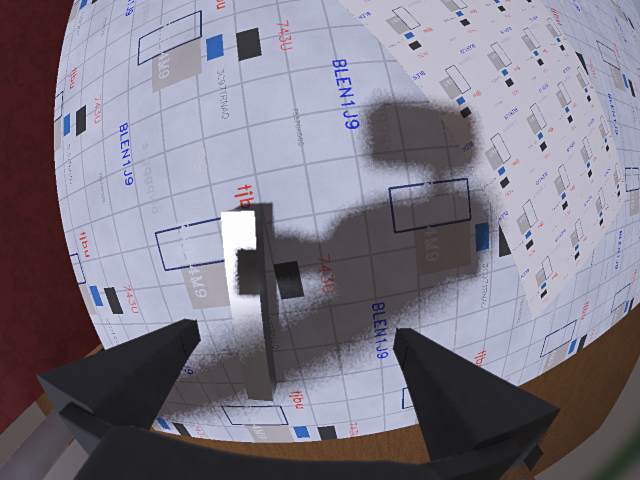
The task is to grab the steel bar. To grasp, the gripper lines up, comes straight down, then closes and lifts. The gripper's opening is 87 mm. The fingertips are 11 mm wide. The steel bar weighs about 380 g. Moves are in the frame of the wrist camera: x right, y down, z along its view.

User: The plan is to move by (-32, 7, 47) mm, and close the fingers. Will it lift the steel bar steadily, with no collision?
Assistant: Yes.

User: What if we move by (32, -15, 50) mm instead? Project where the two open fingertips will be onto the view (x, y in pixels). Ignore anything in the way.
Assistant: (282, 282) and (421, 283)

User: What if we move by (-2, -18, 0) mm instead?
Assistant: (191, 290) and (391, 298)
